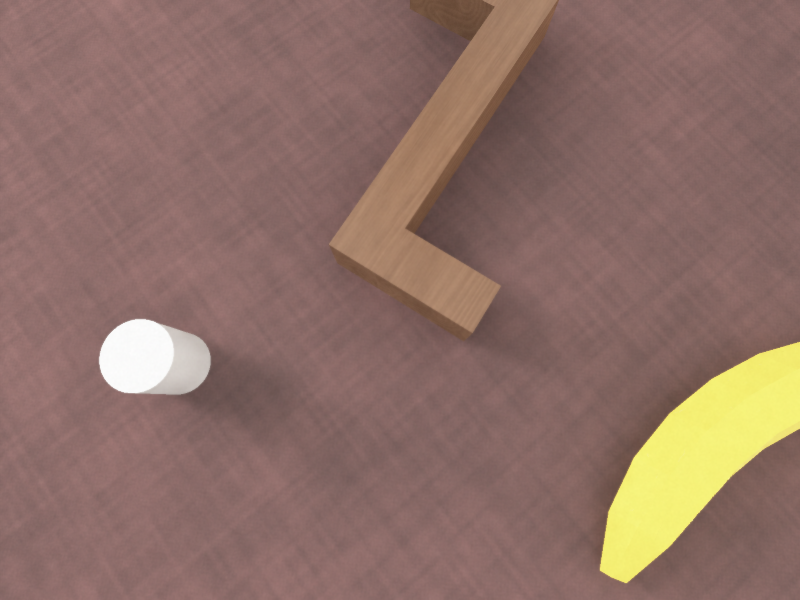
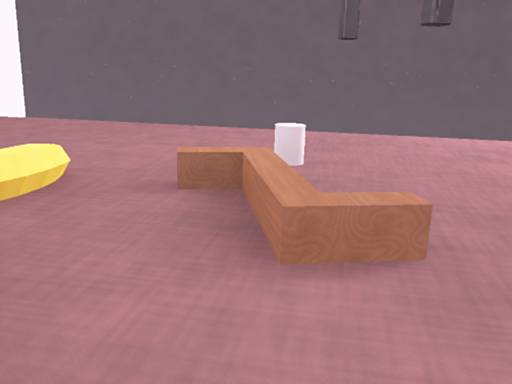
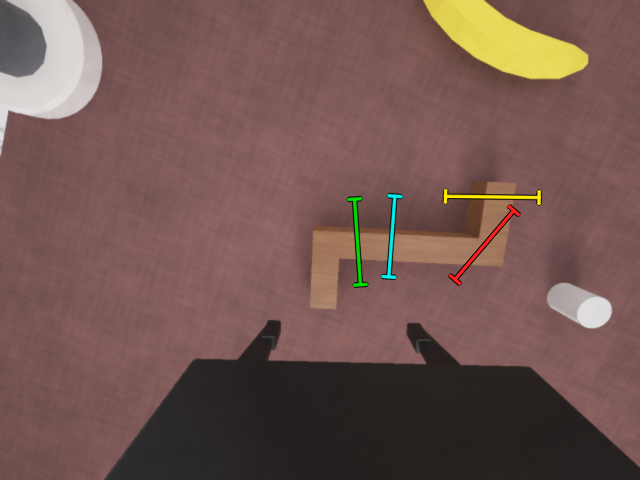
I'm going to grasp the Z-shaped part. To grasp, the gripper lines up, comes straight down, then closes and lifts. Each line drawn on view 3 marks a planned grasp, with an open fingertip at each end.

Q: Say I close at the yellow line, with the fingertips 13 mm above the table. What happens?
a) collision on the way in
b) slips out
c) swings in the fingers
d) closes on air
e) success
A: e
